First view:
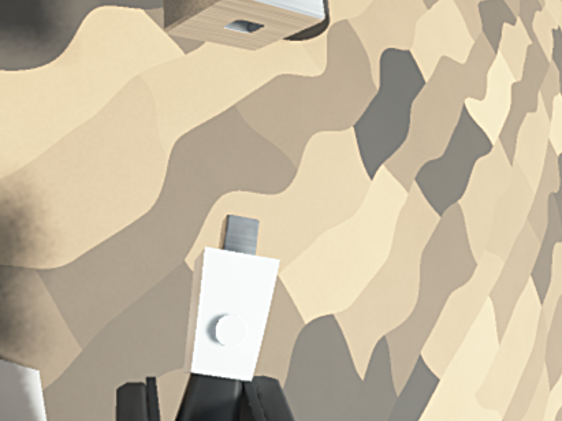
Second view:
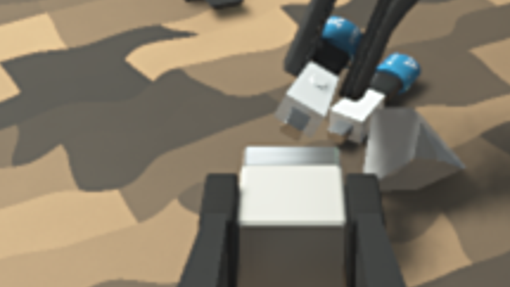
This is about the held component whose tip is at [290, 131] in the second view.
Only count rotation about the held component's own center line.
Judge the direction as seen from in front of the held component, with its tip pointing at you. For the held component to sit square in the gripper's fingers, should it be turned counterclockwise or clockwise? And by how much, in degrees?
2° clockwise

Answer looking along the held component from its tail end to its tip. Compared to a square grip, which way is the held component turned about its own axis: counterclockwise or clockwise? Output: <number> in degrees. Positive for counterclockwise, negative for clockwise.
-2

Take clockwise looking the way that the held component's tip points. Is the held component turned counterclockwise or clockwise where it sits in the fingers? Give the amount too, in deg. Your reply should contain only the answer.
2° clockwise
